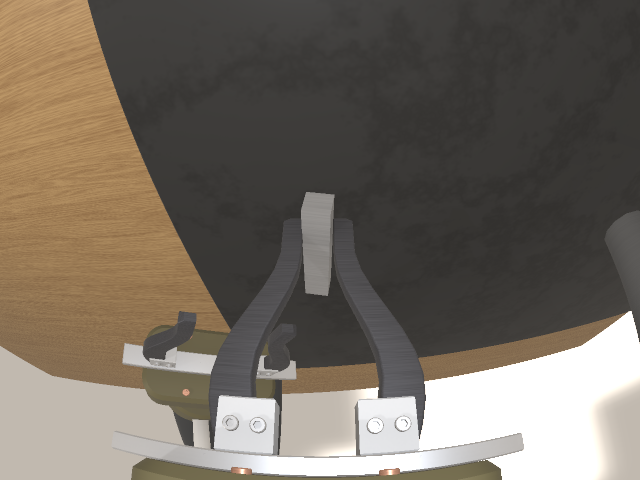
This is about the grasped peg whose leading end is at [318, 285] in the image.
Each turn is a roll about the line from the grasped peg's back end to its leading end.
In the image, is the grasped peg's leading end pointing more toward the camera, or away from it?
away
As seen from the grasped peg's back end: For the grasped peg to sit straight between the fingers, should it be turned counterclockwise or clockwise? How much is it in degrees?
8 degrees counterclockwise
